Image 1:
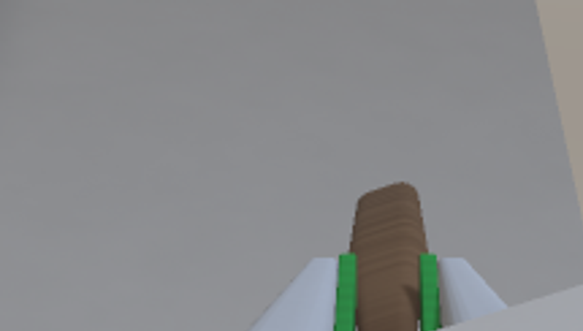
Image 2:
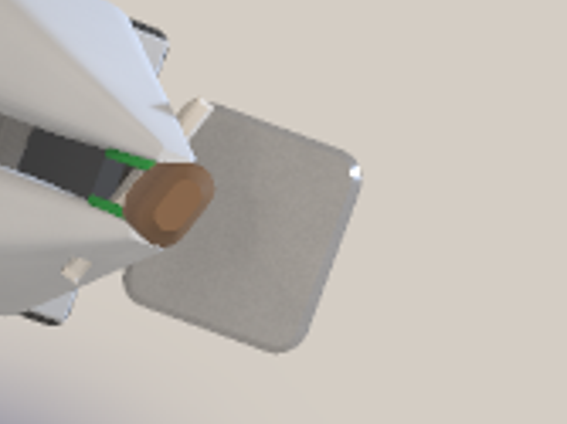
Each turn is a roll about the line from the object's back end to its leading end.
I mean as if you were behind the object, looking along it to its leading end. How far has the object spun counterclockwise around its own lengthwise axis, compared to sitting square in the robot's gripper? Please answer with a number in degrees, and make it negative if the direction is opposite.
18
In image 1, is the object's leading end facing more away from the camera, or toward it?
away
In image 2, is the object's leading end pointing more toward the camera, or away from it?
toward
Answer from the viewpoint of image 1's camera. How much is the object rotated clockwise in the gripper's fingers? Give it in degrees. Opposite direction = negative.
-18
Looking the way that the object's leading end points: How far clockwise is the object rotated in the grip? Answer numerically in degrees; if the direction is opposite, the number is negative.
-18
